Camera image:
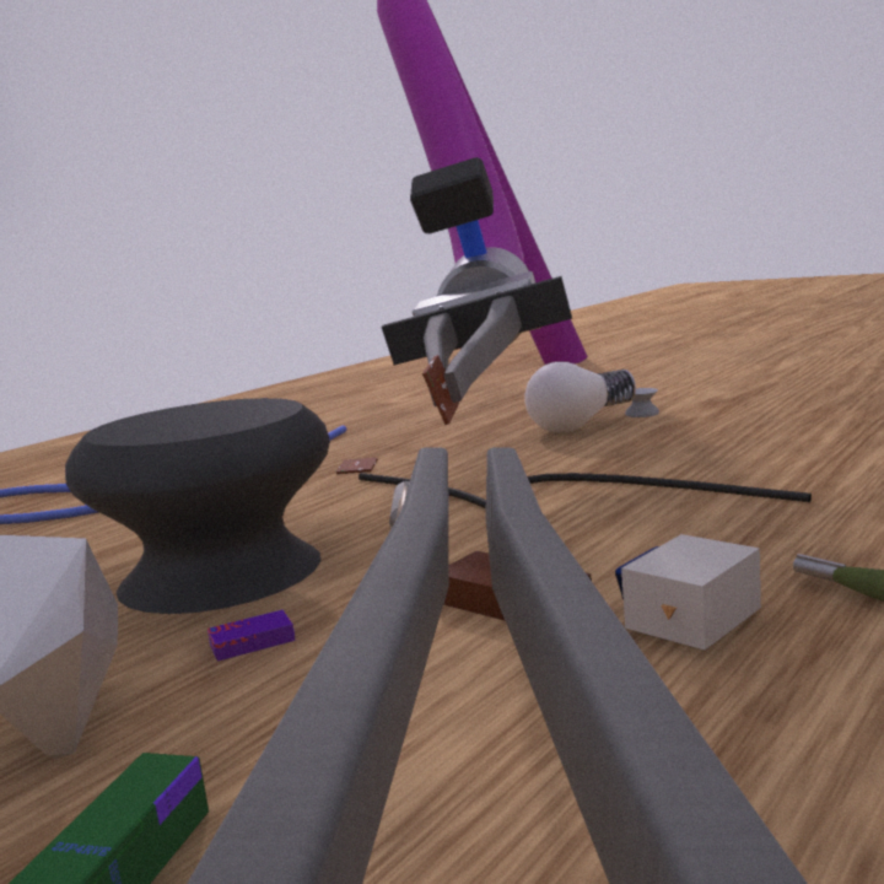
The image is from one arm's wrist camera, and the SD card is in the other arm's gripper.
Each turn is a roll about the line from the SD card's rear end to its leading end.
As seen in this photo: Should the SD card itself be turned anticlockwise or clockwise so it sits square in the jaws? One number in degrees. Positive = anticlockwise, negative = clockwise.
-7.2
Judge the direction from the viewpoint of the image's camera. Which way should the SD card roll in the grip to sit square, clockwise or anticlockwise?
Clockwise
